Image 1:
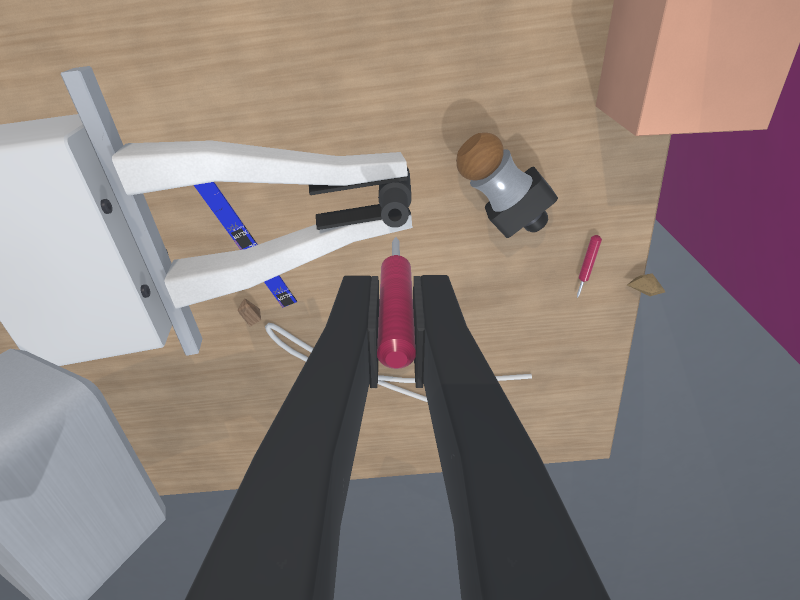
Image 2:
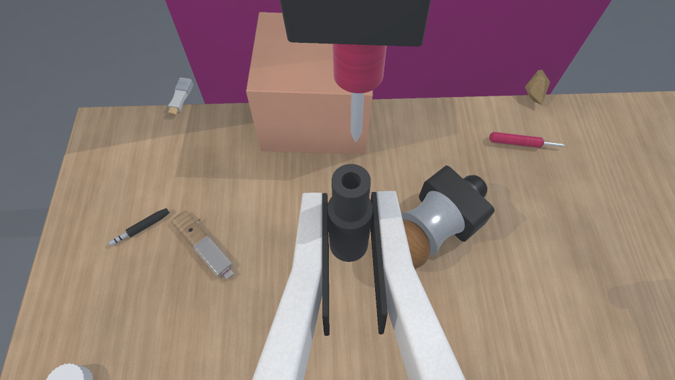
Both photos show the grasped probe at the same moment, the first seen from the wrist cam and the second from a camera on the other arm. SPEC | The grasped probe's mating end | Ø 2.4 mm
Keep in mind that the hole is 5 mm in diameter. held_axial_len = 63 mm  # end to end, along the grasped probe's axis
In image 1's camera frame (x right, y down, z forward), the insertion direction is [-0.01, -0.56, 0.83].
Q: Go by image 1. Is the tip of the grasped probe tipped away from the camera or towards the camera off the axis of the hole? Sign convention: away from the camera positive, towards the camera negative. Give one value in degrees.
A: 0
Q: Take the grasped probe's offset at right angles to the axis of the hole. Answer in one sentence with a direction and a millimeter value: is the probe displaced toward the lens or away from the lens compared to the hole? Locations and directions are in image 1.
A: It is displaced 1 mm away from the lens.
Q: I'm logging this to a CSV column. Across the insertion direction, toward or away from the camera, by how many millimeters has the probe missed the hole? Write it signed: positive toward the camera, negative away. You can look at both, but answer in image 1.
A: -1
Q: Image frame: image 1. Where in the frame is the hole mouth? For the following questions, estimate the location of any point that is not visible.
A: (394, 215)
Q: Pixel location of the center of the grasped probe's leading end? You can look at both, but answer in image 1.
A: (395, 237)
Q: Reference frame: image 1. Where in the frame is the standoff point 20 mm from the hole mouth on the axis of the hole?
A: (395, 240)
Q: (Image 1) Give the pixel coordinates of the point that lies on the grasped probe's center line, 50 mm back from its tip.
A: (396, 326)
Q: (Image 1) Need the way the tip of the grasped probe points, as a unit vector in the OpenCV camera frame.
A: [-0.01, -0.55, 0.83]
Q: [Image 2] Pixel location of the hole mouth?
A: (351, 180)
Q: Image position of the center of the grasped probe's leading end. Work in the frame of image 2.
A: (355, 141)
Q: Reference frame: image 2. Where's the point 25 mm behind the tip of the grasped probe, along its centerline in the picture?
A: (359, 57)
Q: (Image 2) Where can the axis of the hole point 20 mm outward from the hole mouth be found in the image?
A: (352, 133)
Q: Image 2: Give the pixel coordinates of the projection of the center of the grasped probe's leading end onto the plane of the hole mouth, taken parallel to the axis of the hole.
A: (353, 179)
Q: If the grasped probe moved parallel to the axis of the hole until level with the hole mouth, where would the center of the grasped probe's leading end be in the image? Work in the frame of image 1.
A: (395, 216)
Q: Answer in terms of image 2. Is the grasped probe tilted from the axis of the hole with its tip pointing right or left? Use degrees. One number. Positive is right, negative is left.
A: 0
